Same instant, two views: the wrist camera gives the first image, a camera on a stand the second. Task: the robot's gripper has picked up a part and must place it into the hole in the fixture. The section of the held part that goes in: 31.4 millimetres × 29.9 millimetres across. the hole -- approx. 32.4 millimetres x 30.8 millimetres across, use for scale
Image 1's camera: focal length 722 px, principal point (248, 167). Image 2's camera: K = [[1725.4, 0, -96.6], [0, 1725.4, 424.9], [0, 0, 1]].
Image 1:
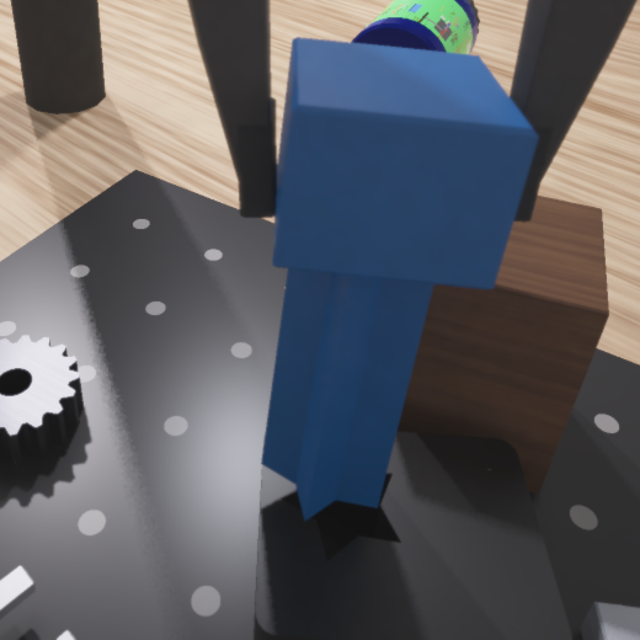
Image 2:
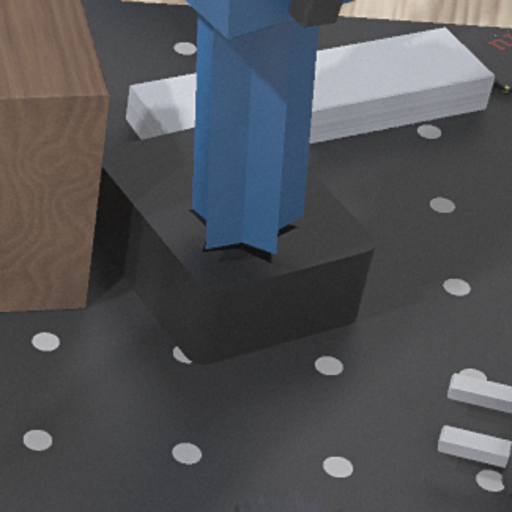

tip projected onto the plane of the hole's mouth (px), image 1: (320, 488)
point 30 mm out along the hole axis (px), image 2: (257, 143)
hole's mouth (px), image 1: (344, 502)

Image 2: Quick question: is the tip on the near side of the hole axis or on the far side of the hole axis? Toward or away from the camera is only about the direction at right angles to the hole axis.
near side

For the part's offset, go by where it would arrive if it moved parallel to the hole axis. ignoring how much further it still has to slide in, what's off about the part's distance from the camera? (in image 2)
it's too close
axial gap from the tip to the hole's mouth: 8 mm
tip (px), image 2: (245, 222)
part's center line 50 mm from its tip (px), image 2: (253, 71)
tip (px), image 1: (323, 470)
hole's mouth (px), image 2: (241, 229)
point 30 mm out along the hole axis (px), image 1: (357, 428)
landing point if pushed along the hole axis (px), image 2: (241, 244)
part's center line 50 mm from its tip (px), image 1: (352, 320)

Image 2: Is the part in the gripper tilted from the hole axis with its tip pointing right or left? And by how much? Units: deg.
right, 6 degrees

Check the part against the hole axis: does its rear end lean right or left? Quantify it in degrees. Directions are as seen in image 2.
left, 6 degrees

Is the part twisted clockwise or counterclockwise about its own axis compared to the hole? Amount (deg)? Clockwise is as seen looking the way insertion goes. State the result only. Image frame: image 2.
0 degrees

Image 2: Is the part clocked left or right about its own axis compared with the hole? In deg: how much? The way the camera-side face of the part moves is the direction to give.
0 degrees
